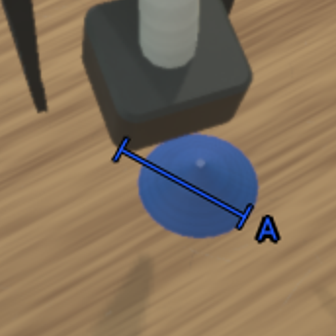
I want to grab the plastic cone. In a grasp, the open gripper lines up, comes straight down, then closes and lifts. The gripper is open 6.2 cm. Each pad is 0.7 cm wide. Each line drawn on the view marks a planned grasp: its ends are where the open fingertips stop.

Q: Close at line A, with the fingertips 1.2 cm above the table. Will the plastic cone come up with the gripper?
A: No
